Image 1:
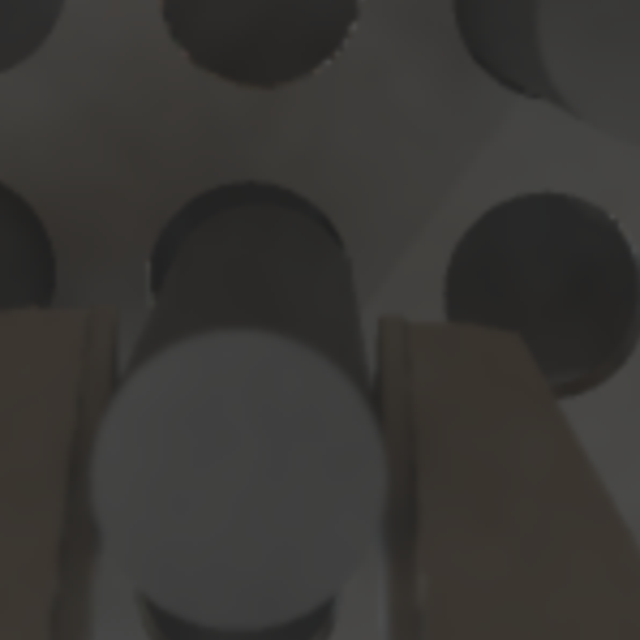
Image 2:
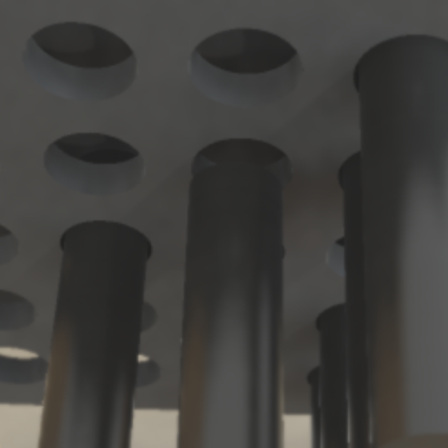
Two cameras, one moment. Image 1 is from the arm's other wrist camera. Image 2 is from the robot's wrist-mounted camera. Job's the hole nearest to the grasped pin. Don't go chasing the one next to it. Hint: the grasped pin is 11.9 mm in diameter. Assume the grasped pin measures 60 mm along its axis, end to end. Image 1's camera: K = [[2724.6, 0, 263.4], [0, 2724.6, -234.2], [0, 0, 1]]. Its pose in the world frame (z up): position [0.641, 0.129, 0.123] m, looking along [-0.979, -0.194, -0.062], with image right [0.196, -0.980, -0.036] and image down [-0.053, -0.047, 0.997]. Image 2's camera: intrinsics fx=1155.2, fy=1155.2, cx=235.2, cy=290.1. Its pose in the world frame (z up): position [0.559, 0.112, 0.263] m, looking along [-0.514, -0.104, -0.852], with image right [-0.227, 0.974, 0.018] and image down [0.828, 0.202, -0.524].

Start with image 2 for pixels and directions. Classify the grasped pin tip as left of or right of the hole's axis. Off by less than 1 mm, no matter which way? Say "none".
none

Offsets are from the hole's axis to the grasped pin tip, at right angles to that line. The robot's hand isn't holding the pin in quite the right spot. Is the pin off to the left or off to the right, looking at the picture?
It's off to the left.

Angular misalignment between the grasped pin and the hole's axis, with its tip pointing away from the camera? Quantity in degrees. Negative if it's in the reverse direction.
-1

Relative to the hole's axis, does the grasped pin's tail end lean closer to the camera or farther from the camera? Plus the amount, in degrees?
1° farther
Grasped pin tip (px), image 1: [260, 299]
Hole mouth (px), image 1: [249, 285]
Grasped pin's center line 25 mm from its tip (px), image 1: [253, 355]
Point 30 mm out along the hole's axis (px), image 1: [247, 358]
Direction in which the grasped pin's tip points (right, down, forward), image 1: [0.01, 0.08, 1.00]
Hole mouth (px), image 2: [241, 170]
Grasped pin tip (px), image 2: [235, 190]
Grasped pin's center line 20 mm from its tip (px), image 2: [232, 328]
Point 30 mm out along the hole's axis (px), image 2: [234, 378]
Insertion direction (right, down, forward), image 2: [0.03, -0.85, 0.52]
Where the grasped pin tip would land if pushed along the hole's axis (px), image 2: [236, 168]
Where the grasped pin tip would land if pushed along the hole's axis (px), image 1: [260, 292]
